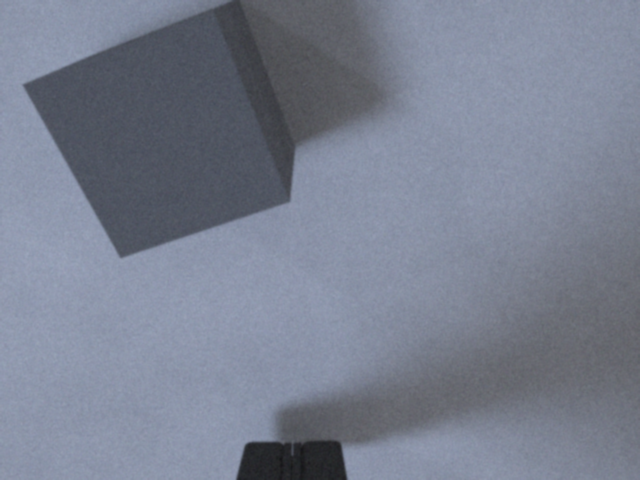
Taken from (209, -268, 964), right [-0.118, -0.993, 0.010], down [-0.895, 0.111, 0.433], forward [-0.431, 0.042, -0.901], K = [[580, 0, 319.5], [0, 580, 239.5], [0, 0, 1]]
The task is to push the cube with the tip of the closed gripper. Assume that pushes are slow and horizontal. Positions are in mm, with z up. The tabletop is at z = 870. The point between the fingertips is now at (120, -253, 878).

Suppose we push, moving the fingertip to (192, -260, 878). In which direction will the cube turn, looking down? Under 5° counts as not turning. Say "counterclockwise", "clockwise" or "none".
counterclockwise

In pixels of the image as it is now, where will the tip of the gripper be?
(272, 94)

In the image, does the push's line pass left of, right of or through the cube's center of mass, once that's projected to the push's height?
Right of it

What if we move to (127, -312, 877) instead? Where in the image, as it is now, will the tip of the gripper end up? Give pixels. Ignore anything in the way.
(594, 403)

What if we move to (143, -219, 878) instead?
(98, 386)
